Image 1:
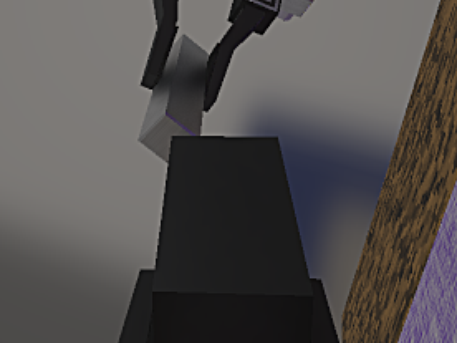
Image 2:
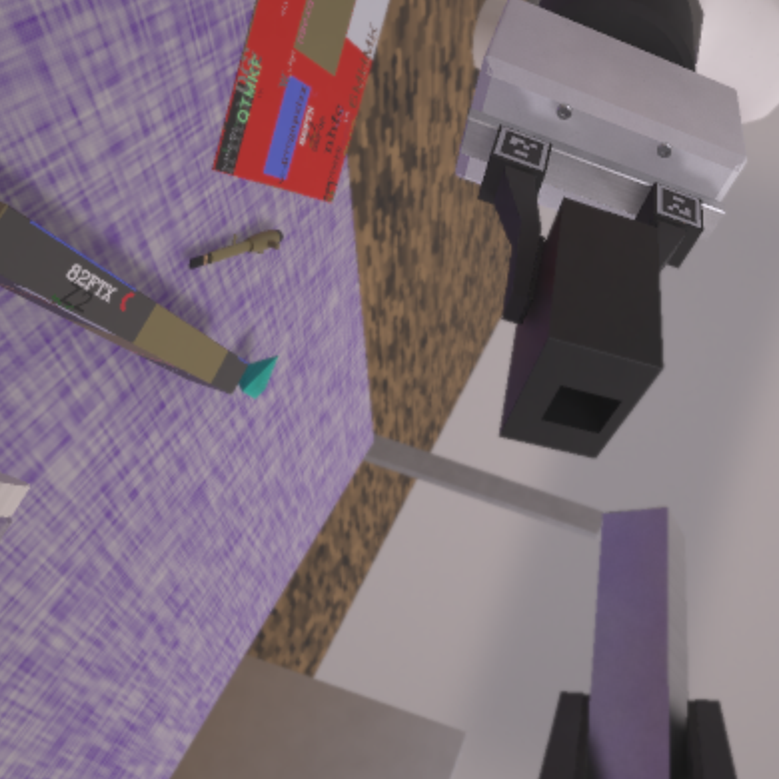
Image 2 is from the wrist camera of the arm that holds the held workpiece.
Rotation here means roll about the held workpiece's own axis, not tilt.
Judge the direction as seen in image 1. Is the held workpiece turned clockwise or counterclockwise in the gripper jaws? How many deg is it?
clockwise, 17 degrees
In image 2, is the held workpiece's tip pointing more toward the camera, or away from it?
away
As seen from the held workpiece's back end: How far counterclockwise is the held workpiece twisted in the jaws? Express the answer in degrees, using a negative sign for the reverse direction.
+17
